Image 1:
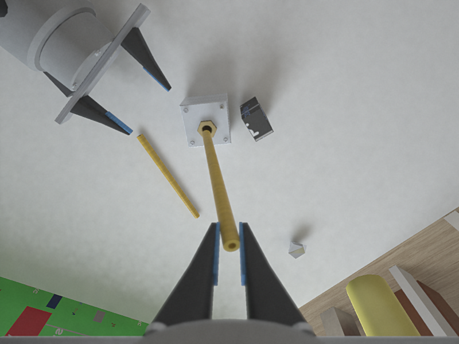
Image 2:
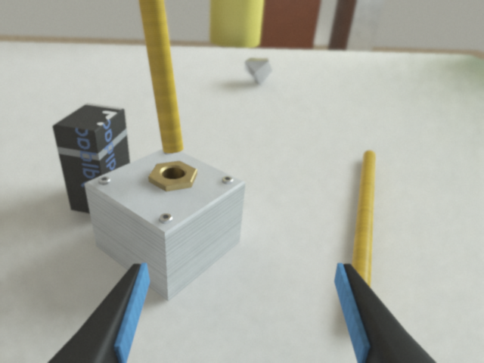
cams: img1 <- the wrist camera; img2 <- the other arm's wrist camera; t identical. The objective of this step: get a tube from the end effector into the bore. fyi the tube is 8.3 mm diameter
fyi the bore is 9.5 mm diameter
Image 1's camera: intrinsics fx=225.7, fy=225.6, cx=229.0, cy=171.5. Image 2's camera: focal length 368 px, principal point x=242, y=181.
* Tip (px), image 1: x=206, y=134
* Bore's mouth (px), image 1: x=207, y=130
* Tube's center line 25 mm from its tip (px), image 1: x=208, y=144
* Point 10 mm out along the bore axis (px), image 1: x=206, y=133
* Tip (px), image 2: x=173, y=149
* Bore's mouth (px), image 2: x=173, y=172
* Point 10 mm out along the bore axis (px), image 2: x=172, y=150
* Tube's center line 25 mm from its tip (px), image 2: x=163, y=86
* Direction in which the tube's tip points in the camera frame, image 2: [0.05, 0.89, 0.45]
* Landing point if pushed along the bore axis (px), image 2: x=174, y=171
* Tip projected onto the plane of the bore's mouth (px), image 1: x=207, y=130
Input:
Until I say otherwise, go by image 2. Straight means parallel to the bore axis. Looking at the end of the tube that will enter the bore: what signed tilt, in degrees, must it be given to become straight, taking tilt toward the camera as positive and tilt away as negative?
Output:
-7.5°
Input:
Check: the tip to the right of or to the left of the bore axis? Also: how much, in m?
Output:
0.000 m
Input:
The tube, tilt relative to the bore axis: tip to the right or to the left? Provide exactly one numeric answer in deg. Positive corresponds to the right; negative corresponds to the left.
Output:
6.3
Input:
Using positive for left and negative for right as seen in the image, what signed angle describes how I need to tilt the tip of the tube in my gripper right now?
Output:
6.3°
